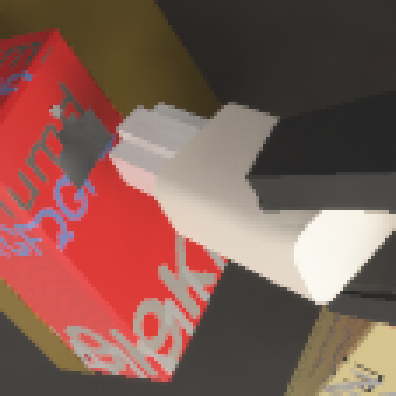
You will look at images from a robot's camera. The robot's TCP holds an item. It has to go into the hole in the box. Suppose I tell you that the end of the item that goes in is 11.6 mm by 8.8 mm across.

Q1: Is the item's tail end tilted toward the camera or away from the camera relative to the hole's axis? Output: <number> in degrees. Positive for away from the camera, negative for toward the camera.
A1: -11
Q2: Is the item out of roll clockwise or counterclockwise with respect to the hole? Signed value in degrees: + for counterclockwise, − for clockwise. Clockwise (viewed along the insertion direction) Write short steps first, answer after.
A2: Across its tip, its midline runs from (116, 168) to (167, 117)
Matched to the hole, that would run from (116, 169) to (166, 116)
So it's rolled about 2° clockwise
=> -2
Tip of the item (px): (141, 142)
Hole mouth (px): (84, 148)
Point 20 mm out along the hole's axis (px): (179, 140)
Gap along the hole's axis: 12.5 mm
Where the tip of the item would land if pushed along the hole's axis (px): (84, 148)
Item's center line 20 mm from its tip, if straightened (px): (250, 133)
